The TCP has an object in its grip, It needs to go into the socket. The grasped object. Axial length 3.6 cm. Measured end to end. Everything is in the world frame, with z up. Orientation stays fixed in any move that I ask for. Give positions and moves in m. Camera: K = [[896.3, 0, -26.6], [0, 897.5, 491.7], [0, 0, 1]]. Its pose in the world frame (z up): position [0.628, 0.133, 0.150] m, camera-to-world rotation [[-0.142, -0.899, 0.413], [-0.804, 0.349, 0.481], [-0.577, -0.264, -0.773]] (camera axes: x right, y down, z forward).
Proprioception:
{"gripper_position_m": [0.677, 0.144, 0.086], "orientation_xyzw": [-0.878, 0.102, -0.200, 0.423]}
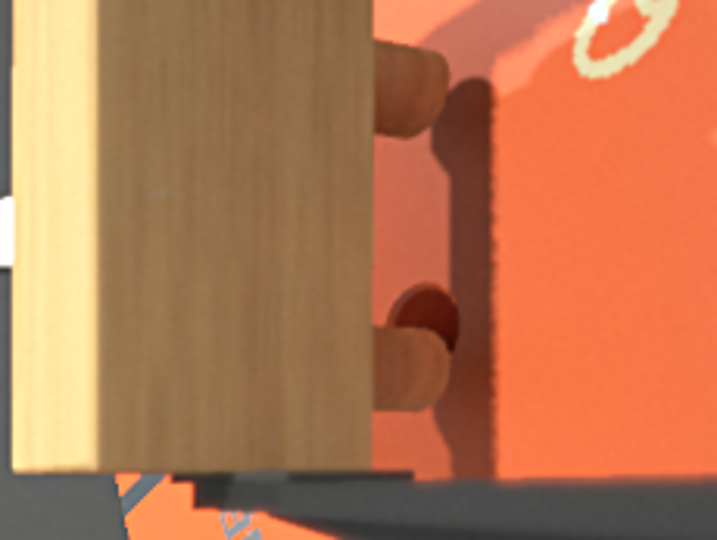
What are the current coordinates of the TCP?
[0.677, 0.144, 0.086]

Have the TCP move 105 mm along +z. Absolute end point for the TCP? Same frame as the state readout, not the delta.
[0.677, 0.144, 0.191]
